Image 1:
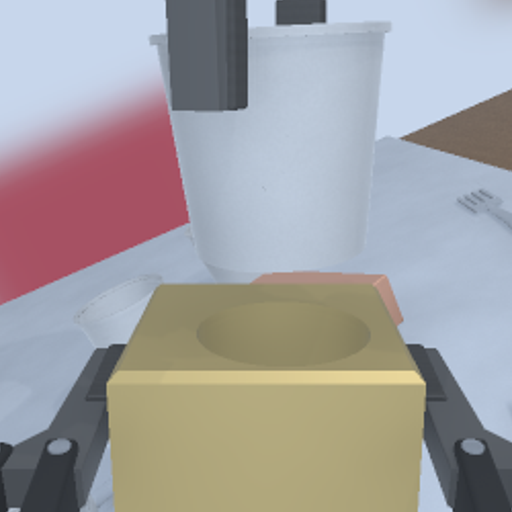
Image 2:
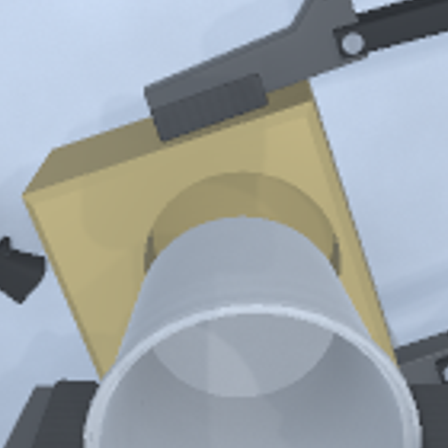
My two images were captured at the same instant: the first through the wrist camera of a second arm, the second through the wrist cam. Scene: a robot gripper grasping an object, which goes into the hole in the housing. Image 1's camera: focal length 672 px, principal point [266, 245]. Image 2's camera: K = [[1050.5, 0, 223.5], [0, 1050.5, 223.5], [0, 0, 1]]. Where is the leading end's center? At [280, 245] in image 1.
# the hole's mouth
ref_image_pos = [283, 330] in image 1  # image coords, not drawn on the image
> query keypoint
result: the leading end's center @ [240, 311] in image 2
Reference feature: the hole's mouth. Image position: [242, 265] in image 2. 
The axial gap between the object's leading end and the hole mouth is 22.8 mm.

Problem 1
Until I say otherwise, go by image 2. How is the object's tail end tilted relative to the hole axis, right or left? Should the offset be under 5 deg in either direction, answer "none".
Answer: none
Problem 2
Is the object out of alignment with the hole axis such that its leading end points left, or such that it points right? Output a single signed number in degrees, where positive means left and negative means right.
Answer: 3
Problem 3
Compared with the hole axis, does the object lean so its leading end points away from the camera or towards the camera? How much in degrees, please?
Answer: 2 deg towards
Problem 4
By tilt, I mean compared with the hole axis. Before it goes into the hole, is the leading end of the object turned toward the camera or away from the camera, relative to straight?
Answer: toward
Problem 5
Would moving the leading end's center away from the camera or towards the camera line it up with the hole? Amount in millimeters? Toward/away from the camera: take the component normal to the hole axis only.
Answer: 0.9 mm towards
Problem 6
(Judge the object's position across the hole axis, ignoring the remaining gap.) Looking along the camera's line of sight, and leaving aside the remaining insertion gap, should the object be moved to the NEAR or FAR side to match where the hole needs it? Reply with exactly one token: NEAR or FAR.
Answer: NEAR
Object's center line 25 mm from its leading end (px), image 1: [275, 146]
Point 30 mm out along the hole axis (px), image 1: [284, 217]
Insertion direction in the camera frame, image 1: [0.00, 0.97, 0.25]
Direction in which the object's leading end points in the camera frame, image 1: [0.05, 0.96, 0.28]
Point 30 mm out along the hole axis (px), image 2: [240, 322]
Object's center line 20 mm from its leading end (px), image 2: [244, 358]
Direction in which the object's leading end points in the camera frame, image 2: [-0.02, -0.38, 0.92]
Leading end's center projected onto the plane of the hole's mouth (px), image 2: [242, 269]
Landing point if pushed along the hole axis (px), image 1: [280, 329]
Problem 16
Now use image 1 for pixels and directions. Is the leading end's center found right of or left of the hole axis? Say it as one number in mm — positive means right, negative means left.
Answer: -0.8
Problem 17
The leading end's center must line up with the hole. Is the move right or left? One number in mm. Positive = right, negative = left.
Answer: 0.8
